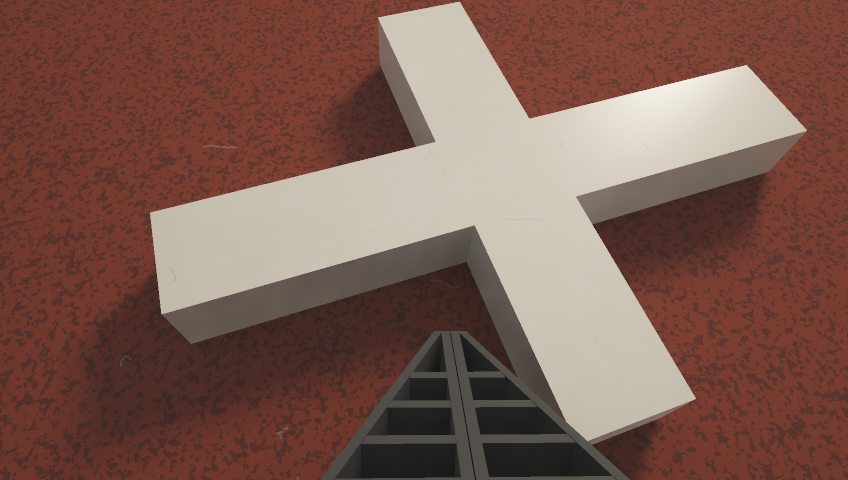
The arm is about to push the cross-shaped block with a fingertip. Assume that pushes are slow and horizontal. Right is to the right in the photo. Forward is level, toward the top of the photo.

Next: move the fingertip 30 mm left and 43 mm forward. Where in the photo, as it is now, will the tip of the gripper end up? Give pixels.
(331, 193)

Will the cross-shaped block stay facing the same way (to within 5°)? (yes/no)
no

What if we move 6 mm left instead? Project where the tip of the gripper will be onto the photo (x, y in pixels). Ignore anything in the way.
(421, 352)

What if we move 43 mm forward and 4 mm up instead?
(446, 185)

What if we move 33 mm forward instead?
(445, 227)

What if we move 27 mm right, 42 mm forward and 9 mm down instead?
(540, 218)
